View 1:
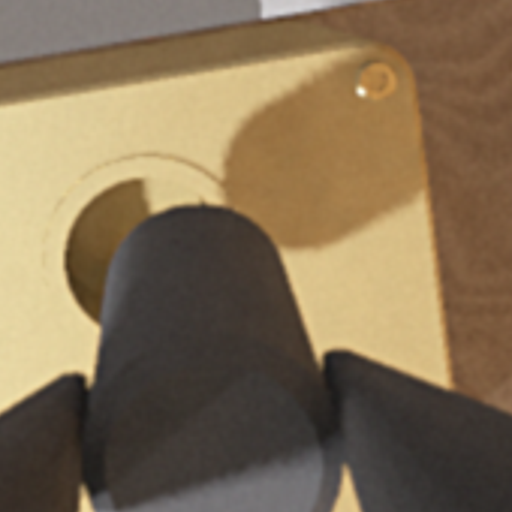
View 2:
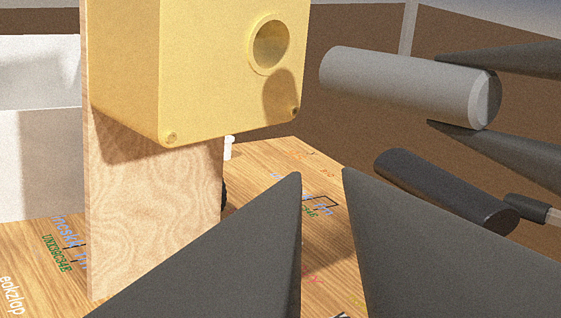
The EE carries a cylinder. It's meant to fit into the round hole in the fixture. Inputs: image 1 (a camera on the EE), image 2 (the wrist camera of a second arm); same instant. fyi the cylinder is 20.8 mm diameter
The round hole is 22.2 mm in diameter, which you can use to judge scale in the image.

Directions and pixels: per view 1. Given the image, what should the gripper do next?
Tilt the cylinder's back end 5° right, pivoting on its tip. Shift the cylinder 3 mm left and 3 mm down in the image. Then slide it straight in.
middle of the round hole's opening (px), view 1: (146, 259)
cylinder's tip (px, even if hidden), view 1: (197, 289)
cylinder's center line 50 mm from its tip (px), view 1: (207, 400)
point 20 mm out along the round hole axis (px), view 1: (160, 287)
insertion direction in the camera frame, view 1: [-0.06, -0.21, 0.98]
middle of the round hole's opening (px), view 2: (271, 45)
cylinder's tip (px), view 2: (332, 70)
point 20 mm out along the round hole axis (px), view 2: (304, 55)
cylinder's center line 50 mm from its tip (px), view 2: (437, 90)
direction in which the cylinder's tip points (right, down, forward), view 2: [-0.69, -0.23, 0.68]
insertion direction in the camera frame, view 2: [-0.68, -0.32, 0.65]
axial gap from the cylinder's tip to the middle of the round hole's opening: 35 mm
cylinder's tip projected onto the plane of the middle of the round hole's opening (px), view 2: (274, 51)
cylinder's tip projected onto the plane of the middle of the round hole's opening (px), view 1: (167, 240)
